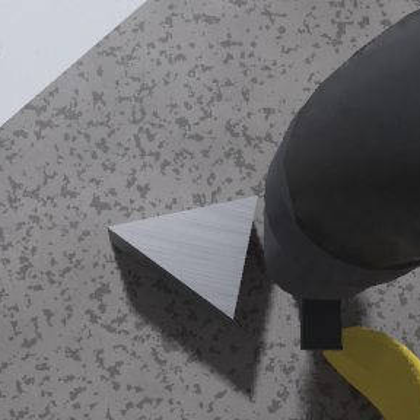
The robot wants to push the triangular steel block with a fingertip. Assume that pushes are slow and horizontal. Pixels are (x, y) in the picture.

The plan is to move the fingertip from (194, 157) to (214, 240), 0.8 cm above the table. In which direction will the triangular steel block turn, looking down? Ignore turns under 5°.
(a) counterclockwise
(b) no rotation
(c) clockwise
c
